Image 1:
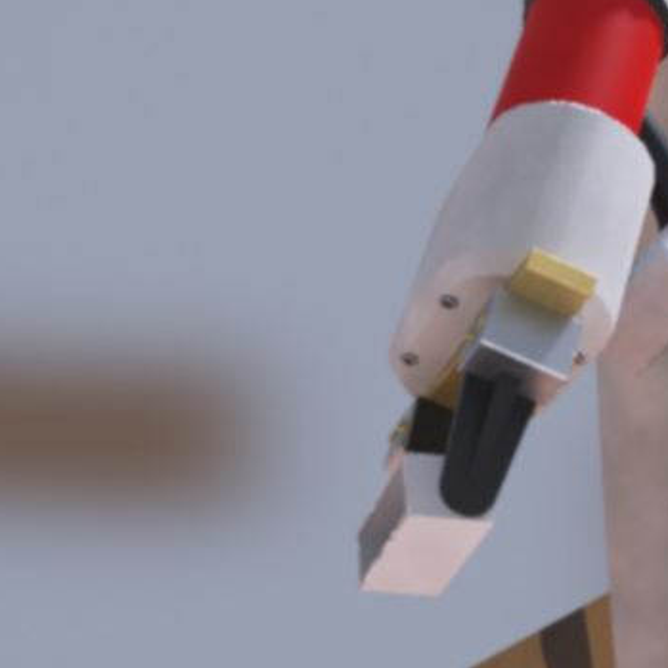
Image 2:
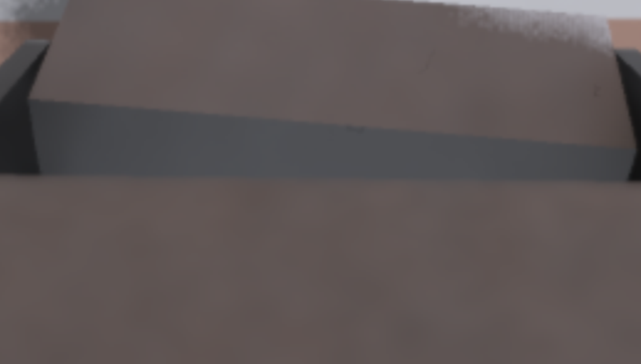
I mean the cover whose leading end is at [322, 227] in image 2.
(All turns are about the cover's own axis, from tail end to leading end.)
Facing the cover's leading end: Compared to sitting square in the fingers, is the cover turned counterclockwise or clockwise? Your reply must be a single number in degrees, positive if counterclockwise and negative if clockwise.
4.3
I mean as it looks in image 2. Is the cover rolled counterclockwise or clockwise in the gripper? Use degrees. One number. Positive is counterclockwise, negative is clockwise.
-4.3
